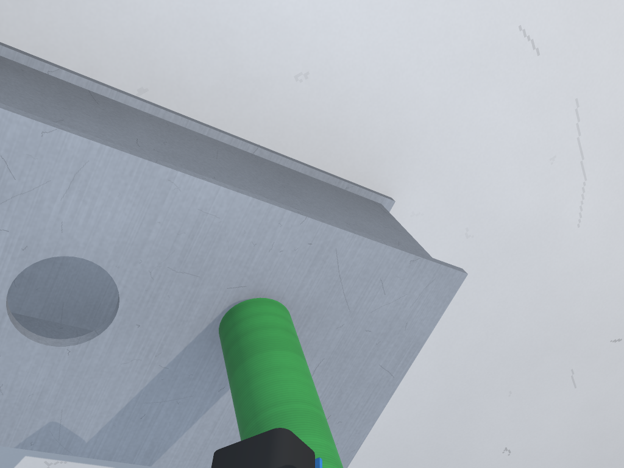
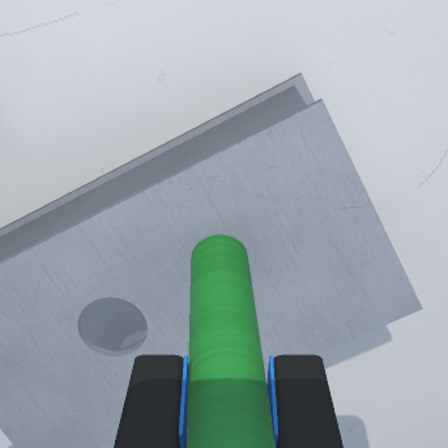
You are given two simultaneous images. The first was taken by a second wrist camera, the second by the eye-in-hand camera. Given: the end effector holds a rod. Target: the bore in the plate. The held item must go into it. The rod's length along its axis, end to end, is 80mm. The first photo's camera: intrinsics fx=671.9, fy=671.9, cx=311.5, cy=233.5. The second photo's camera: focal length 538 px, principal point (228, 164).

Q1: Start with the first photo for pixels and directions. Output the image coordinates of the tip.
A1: (255, 326)
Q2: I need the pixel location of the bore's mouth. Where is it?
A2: (64, 302)
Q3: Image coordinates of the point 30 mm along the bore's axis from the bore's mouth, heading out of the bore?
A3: (63, 418)
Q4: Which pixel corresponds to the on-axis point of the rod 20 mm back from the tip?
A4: (276, 402)
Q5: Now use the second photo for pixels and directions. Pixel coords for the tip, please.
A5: (219, 258)
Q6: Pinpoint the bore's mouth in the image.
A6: (112, 327)
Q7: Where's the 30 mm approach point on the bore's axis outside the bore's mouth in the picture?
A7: (84, 411)
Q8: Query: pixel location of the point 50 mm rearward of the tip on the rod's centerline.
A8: (229, 427)
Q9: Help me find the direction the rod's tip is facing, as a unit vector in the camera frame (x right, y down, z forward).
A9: [-0.05, -0.42, 0.91]
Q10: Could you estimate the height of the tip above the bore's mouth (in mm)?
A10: 1.0 mm
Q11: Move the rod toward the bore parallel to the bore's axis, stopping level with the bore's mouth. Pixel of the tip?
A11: (219, 256)
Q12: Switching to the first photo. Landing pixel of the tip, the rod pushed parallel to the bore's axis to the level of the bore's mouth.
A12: (254, 324)
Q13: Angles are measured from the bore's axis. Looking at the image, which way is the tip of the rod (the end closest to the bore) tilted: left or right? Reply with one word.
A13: right
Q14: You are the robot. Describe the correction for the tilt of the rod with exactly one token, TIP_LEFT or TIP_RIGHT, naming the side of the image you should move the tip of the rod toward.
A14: TIP_LEFT
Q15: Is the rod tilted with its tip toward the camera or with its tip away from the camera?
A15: It's tilted 5° with its tip toward the camera.
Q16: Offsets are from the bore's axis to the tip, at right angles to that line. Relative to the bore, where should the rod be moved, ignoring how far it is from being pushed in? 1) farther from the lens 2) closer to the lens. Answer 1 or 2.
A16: 2
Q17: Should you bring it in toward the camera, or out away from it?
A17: In toward the camera
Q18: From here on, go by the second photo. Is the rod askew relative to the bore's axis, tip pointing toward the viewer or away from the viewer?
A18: Toward
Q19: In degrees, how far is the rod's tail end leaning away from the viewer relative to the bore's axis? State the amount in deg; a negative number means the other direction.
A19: 5
